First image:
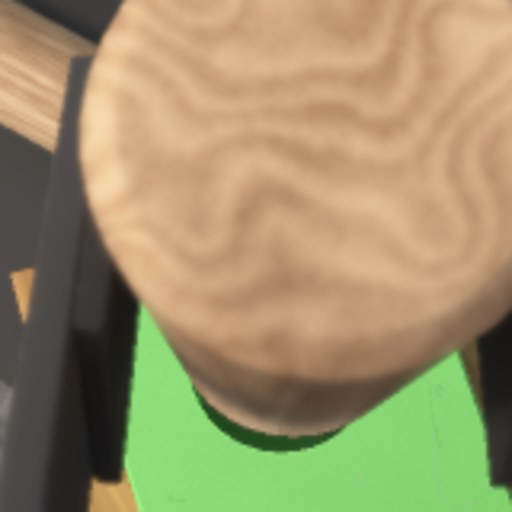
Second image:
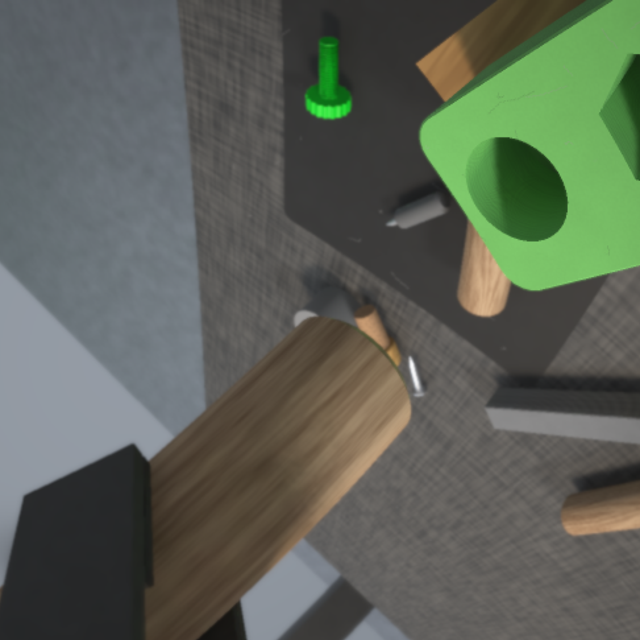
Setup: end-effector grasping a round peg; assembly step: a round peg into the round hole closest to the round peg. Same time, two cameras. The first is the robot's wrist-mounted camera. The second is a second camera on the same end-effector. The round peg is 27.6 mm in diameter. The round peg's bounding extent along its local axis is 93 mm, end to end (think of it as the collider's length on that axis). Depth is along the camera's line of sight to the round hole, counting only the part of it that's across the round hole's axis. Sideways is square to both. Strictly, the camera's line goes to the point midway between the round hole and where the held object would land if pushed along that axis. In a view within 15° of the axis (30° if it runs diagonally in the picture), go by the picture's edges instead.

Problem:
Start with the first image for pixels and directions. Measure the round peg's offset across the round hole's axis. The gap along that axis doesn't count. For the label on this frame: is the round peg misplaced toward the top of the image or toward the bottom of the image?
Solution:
Bottom
